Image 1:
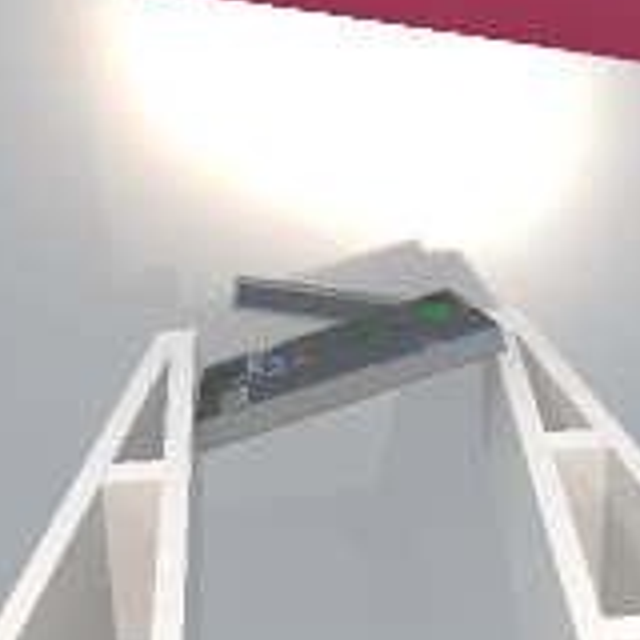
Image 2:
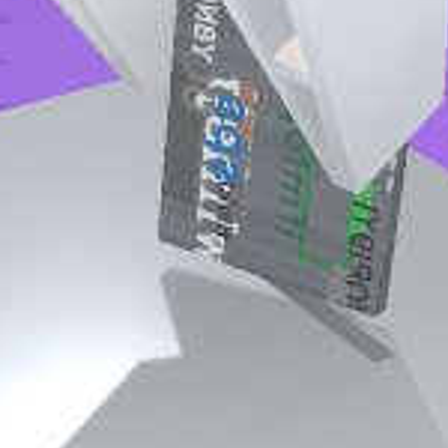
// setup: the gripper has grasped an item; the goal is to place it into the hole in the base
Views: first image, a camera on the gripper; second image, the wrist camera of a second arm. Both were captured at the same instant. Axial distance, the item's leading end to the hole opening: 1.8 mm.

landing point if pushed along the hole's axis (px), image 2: (268, 291)
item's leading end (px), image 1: (329, 338)
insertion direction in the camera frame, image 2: [0.00, 0.87, 0.50]
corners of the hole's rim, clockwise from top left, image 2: (227, 248), (248, 241), (397, 351), (375, 359)
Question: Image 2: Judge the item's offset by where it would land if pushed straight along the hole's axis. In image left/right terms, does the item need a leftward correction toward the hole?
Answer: No
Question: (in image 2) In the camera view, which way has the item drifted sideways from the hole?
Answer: To the left
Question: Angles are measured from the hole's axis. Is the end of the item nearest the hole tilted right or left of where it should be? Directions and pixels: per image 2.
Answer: left
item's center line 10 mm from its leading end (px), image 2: (279, 179)
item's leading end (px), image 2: (268, 274)
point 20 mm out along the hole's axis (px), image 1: (377, 358)
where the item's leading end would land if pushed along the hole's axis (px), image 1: (329, 334)
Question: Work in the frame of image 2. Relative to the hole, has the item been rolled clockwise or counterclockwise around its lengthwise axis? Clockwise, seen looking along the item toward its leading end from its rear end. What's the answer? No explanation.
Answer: counterclockwise
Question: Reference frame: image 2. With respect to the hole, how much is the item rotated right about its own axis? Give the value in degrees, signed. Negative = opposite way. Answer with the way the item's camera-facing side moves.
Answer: 25
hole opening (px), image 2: (309, 297)
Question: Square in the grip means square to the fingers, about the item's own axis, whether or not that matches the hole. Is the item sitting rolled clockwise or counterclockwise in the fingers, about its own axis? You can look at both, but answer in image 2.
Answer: counterclockwise
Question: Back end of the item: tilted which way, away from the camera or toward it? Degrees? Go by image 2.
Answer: Away from the camera, 3°
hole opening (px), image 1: (365, 311)
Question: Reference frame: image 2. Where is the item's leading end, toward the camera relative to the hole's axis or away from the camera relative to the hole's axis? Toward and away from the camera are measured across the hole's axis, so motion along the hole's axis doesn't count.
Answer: away
